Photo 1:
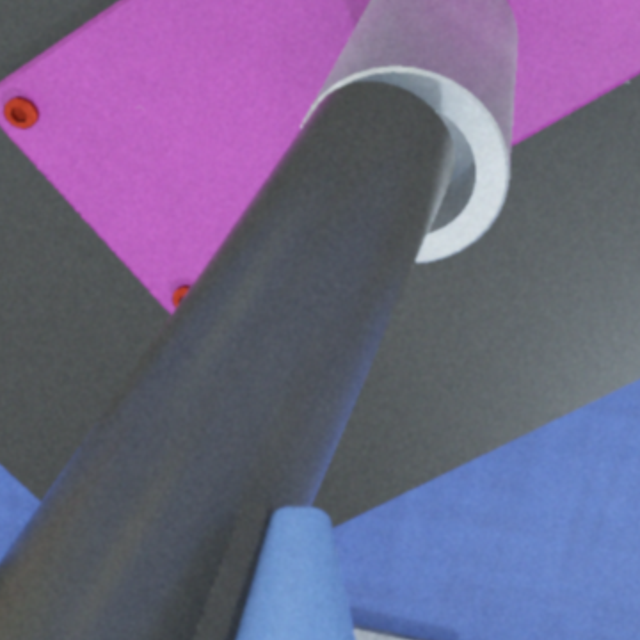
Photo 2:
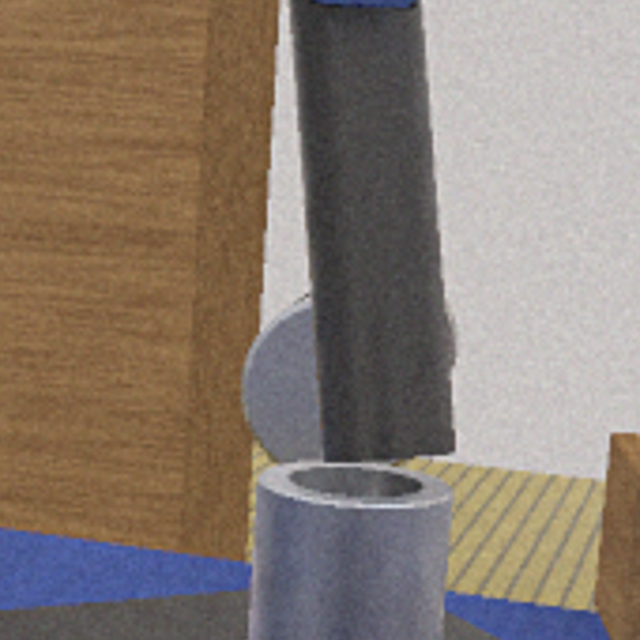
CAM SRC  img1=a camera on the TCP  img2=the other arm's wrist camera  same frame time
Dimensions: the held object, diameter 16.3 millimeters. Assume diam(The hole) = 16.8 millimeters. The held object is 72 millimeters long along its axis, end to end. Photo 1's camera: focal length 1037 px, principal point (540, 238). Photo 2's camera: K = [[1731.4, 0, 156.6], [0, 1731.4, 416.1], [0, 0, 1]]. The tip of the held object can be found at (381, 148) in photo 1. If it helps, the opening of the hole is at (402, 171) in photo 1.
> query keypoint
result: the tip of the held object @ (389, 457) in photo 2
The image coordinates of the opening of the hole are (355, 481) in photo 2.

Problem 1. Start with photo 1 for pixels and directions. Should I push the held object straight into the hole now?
No. Tilt the held object's back end 6° right and 11° closer to the camera, pivoting on its tip. Shift the held object 2.9 mm right and 3.2 mm farther from the camera. Then slide it straight in.
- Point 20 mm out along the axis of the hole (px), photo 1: (377, 256)
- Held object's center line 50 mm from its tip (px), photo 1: (177, 517)
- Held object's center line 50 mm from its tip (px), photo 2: (359, 52)
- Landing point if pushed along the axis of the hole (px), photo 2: (387, 481)
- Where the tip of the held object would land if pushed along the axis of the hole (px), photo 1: (385, 138)
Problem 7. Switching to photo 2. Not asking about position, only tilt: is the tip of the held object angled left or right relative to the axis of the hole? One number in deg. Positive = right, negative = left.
8
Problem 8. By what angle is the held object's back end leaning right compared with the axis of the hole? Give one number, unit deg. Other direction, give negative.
-8
